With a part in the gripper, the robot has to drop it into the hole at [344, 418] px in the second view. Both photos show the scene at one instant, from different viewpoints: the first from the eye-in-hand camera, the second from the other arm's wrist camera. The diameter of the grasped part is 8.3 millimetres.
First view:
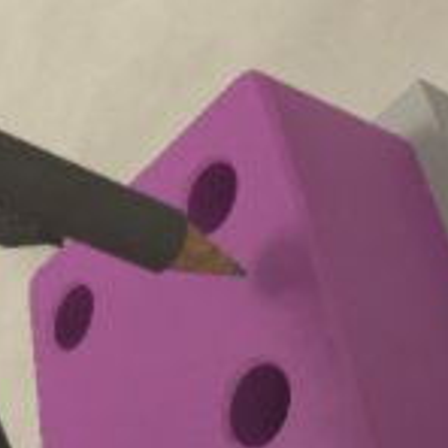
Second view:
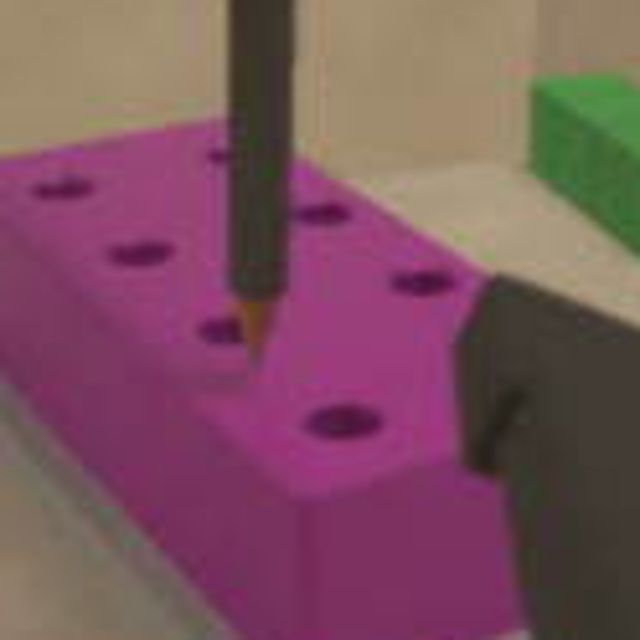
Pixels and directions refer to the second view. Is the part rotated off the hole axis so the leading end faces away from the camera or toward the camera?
away

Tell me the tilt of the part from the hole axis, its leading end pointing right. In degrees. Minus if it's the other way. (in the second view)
-4

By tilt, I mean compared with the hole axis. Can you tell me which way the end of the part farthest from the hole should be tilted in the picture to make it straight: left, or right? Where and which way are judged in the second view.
Left

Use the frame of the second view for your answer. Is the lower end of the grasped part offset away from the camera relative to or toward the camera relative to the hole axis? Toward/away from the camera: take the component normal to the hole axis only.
away

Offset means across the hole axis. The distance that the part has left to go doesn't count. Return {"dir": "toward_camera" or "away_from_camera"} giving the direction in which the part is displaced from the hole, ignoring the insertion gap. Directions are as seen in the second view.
{"dir": "away_from_camera"}

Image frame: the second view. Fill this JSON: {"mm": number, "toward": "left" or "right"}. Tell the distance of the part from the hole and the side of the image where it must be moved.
{"mm": 11.6, "toward": "right"}

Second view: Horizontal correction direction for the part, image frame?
right

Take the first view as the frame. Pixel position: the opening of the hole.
(207, 196)

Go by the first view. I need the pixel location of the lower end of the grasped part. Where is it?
(245, 274)

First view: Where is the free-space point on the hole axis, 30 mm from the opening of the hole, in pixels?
(30, 129)

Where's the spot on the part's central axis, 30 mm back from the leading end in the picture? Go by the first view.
(50, 191)

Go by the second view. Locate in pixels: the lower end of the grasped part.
(256, 367)

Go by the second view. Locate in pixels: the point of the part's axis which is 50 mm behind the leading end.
(262, 23)

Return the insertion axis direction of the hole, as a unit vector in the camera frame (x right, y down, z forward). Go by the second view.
[-0.02, 0.86, 0.51]

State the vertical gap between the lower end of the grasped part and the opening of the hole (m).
0.0016 m

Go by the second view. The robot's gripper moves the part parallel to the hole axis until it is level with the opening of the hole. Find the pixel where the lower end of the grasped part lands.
(256, 377)

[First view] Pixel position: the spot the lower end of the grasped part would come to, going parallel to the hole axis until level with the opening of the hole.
(254, 277)

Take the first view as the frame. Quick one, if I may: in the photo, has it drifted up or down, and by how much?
Down, 8.0 mm

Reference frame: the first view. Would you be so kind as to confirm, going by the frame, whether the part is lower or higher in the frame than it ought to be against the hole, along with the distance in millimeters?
Lower, 8.0 mm
